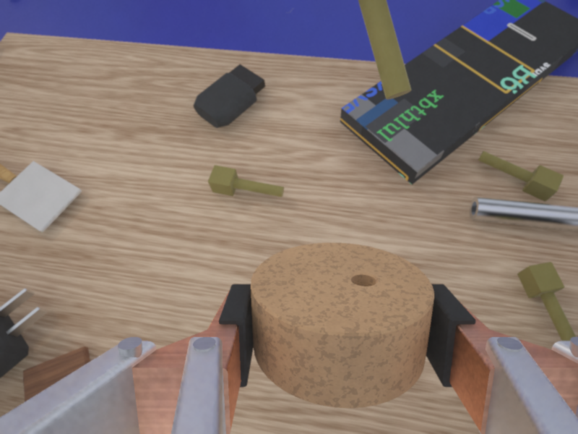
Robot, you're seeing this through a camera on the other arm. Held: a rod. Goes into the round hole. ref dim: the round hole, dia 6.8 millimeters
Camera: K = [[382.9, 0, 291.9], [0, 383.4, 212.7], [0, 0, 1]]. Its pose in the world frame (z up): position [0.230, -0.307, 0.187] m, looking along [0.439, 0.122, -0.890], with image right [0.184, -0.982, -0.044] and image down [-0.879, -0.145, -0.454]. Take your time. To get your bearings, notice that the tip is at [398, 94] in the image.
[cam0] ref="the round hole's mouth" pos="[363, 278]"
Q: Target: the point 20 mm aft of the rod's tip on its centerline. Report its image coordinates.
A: [374, 9]
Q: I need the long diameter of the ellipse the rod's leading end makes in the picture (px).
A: 27 px
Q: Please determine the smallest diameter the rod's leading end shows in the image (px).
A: 4 px
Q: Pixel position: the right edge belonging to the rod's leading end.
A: [411, 90]
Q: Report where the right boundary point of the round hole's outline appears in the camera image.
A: [376, 280]
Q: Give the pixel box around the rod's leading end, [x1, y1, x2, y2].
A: [386, 89, 411, 99]
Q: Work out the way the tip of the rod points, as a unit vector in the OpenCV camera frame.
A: [0.29, 0.95, 0.07]
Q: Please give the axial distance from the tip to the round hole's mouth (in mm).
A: 48 mm
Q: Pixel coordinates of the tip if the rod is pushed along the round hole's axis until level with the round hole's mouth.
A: [382, 277]
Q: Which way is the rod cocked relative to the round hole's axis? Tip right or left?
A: Right
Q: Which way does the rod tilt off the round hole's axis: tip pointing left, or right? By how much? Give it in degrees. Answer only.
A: Right, 20°
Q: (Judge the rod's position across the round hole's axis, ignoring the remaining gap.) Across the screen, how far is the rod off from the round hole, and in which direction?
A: 5 mm to the right
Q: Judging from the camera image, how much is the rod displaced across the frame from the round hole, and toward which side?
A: 5 mm toward the right
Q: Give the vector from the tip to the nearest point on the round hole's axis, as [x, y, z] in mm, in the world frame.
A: [-1.8, 5.1, 1.0]
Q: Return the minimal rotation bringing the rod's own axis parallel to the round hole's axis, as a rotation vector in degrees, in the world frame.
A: [15, -12, -12]
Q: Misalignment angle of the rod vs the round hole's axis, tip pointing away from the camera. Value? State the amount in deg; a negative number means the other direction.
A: -11
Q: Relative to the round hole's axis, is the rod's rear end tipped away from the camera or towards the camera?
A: Away
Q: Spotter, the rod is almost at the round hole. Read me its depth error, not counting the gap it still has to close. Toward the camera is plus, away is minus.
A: -2 mm
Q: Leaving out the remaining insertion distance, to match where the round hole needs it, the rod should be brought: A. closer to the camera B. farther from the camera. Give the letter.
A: A
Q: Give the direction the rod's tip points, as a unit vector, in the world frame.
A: [-0.76, -0.42, -0.50]
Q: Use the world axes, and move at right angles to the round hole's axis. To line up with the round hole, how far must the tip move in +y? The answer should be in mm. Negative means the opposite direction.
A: +5
